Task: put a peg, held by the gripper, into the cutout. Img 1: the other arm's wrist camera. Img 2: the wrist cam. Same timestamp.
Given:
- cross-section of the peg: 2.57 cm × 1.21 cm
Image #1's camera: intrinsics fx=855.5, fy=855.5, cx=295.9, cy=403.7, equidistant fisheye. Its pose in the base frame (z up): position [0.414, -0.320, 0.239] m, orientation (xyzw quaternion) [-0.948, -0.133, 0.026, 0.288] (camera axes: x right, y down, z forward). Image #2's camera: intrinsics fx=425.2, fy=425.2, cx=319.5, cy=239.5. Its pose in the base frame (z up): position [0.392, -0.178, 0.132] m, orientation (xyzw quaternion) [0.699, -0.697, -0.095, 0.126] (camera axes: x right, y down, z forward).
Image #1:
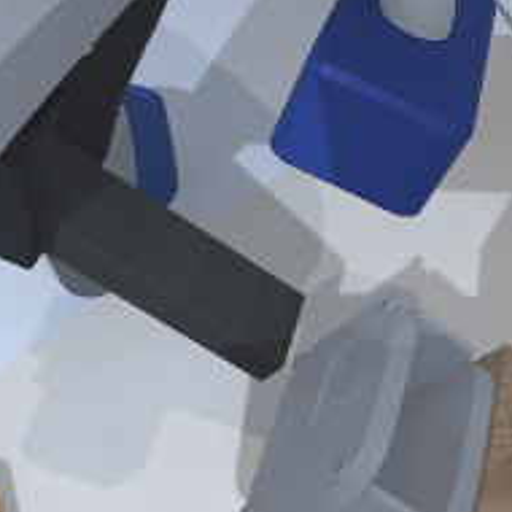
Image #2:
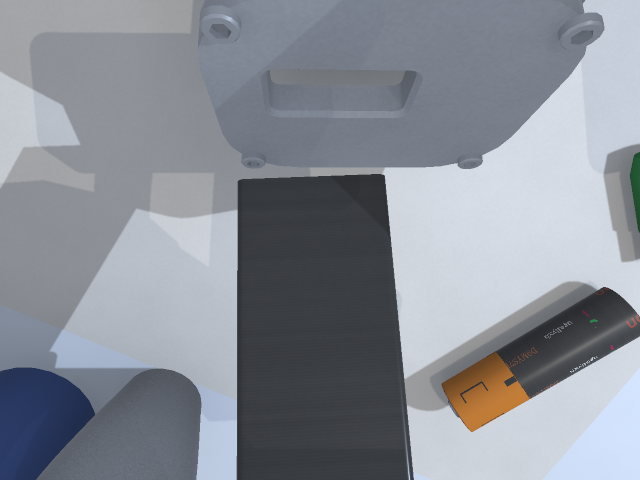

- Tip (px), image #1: [283, 338]
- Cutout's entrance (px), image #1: [335, 381]
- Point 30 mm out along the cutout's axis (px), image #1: [247, 323]
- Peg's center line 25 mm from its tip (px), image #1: [207, 290]
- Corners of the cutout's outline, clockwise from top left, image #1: [333, 353], [361, 335], [337, 413], [309, 429]
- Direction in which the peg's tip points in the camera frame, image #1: [0.80, 0.48, 0.37]
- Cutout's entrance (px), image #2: [339, 96]
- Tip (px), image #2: [311, 189]
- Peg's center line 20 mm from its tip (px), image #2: [316, 297]
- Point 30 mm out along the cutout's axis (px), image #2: [344, 250]
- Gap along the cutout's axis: 17.5 mm
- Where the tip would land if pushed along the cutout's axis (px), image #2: [310, 106]
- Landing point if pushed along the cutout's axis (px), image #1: [332, 371]
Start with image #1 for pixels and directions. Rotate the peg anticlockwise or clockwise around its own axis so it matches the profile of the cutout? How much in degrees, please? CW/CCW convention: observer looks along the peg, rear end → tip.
1.4 degrees clockwise
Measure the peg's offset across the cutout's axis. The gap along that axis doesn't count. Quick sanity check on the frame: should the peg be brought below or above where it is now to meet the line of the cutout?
Below
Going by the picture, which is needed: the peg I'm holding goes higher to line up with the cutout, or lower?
lower
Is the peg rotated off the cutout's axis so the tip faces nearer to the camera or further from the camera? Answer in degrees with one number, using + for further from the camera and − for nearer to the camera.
1.1
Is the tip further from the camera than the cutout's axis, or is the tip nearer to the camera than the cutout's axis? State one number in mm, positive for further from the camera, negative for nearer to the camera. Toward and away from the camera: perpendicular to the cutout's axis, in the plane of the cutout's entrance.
6.2
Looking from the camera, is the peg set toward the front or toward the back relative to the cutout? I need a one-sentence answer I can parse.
It is set toward the back.
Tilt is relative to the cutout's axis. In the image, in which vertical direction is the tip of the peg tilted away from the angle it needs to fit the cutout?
Up
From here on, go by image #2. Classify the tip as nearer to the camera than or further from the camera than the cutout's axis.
Further
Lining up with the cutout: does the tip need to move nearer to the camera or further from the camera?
Nearer
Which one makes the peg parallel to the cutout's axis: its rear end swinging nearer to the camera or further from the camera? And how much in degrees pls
0.2 degrees nearer
